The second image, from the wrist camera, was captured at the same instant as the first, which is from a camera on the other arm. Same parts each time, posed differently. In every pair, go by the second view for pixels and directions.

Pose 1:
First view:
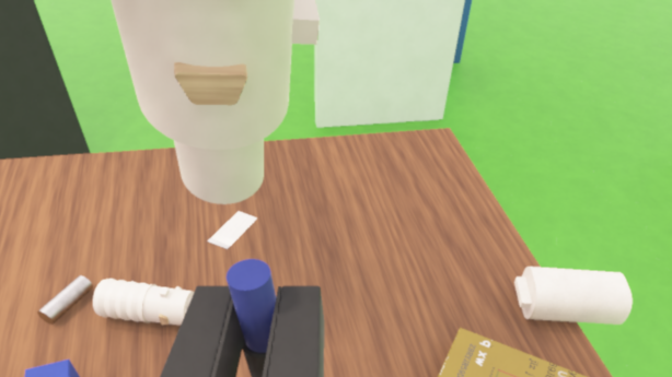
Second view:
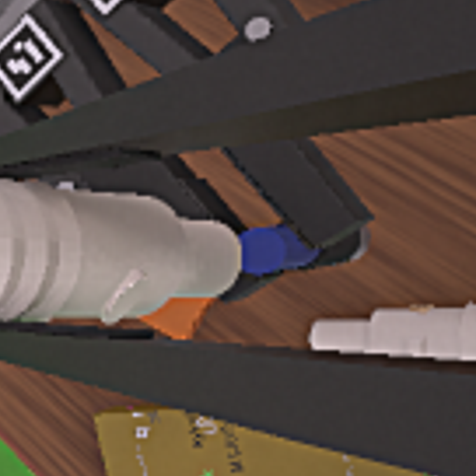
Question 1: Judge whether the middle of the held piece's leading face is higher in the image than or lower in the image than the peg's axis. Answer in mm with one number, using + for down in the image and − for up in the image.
0
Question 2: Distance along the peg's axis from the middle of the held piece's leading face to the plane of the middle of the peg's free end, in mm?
27 mm

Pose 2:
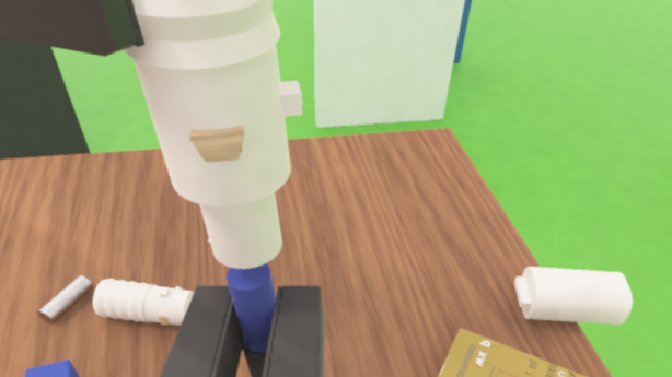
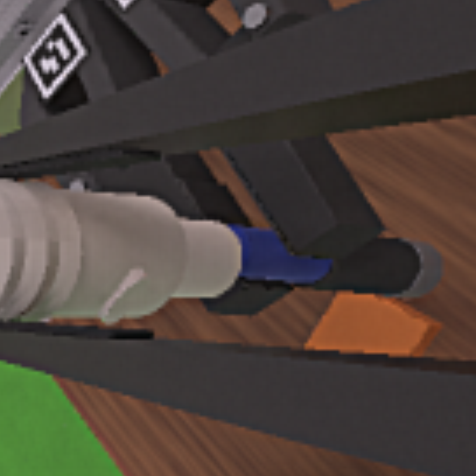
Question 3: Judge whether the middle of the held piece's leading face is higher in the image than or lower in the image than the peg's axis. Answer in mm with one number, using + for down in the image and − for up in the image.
2
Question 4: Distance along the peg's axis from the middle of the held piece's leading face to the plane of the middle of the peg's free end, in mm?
6 mm

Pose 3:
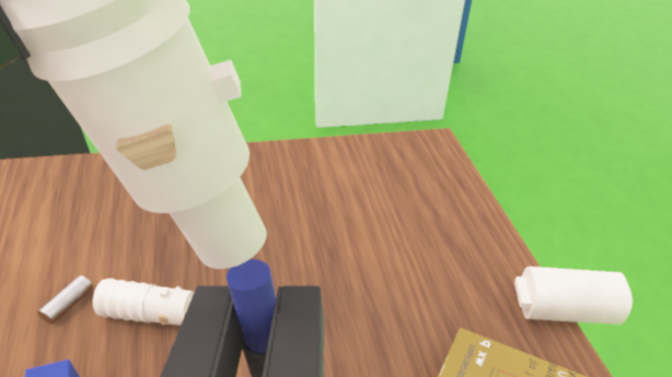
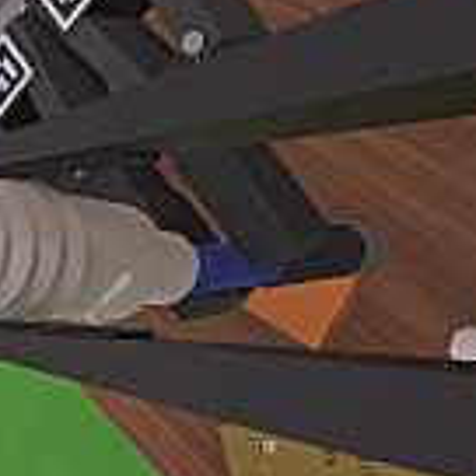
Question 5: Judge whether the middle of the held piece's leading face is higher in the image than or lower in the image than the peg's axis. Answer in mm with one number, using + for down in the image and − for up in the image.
-1
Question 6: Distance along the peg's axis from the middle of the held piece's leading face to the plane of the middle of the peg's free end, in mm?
10 mm

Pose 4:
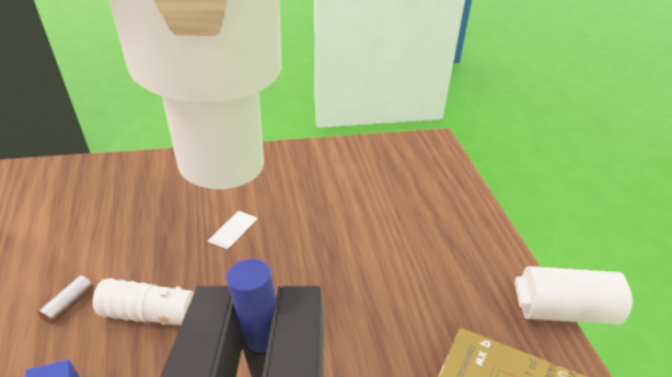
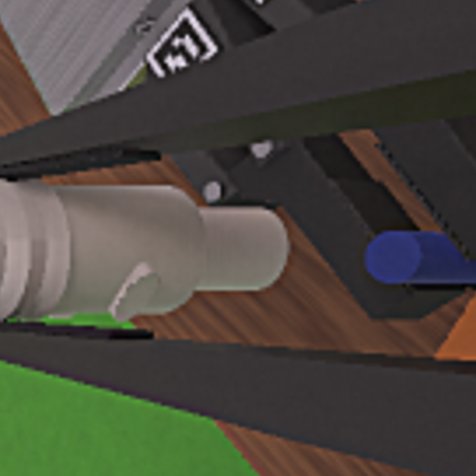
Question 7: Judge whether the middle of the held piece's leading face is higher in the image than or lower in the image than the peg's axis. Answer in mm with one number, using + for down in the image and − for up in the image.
-1
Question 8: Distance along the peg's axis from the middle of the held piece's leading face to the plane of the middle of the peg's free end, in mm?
30 mm

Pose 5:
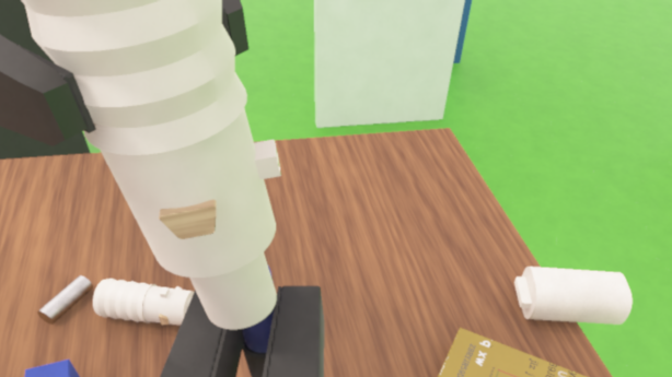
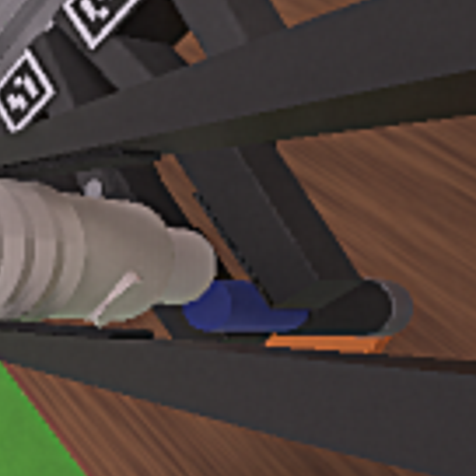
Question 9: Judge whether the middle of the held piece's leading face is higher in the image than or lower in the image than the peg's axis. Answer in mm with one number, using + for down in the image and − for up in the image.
-7
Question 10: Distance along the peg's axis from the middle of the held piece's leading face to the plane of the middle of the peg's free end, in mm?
1 mm
